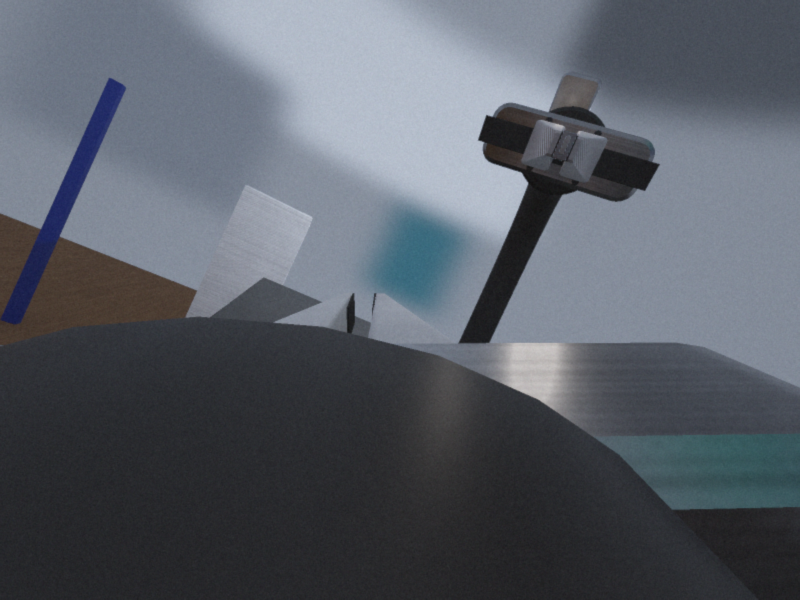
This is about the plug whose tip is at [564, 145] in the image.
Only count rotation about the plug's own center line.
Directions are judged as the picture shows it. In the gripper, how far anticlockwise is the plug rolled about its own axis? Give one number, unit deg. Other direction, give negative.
-1
